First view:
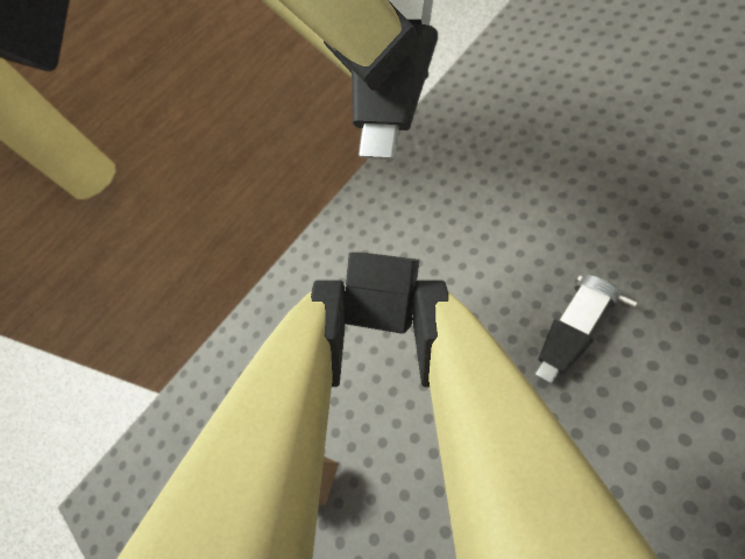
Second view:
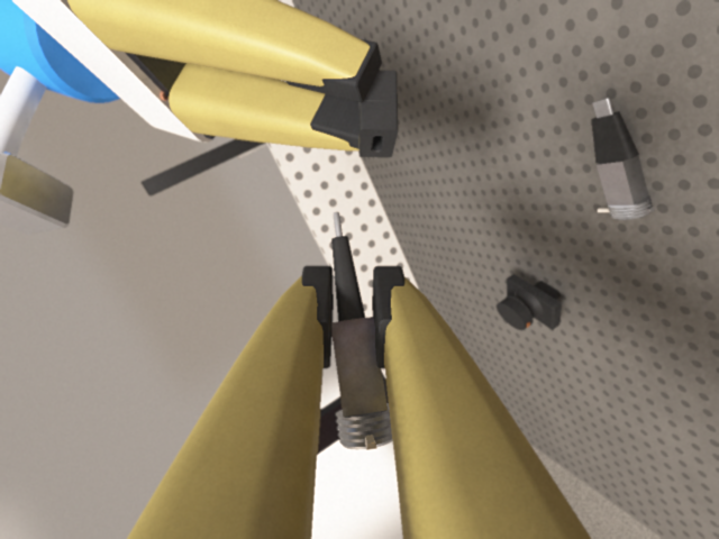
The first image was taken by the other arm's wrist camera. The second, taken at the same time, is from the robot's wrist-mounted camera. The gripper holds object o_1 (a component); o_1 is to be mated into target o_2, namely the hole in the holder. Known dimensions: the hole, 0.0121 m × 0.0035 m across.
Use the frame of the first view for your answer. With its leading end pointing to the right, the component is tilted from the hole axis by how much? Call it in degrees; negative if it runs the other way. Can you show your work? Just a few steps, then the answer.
Leading end at (376, 157)
30 mm back along its center line: (390, 59)
If it were straight, that would be at (388, 52)
The difference has a component of 2.9 px to the right
At about 3.39 px/mm, that's 2.9 / 3.39 = 0.9 mm
Its back end leans asin(0.9 / 30) = 2° that way, so its leading end points to the left
Answer: -2

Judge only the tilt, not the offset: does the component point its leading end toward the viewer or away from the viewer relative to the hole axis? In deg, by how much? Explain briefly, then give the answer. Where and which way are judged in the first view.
If it were straight, the component would be seen about 100° from end-on
It's seen about 108° from end-on
Its back end leans 108 - 100 = 8° away from the viewer, so its leading end points toward the viewer
Answer: 8° toward

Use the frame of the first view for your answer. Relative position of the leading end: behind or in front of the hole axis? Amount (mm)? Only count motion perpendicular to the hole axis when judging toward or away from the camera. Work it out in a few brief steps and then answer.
The first view: leading end at (376, 157), hole at (385, 256)
The second view: leading end at (336, 216), hole at (377, 144)
Let g be the gap along the axis, d the offset away from the first view's camera, and s the offset to the right in the first view
s ≈ -6.1 mm
In the first view it looks 28.7 mm out along the axis: 1.0 g + 0.05 d = 28.7
In the second view it looks -15.0 mm across the axis (right is positive): 0.99 d + 0.16 s = -15.0
Solving: g = 29.4 mm, d = -14.2 mm
Answer: 14.2 mm in front

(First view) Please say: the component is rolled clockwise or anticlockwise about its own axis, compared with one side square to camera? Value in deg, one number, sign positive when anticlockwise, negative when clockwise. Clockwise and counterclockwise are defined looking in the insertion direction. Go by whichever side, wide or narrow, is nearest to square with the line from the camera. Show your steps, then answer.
Across its leading end, its midline runs from (360, 156) to (393, 158)
Square to the camera, that would run from (359, 155) to (393, 160)
So it's rolled about 15° clockwise
Answer: -15

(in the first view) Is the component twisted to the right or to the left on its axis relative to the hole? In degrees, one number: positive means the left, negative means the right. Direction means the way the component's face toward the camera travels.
0
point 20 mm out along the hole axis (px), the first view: (391, 196)
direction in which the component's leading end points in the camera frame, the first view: [-0.14, 0.99, -0.04]
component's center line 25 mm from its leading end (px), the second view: (346, 284)
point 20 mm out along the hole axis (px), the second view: (377, 194)
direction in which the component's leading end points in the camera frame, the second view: [-0.15, -0.97, 0.19]
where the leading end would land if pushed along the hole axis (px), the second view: (336, 140)
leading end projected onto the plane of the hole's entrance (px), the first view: (365, 256)

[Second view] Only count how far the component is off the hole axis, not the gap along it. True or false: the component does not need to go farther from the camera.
False
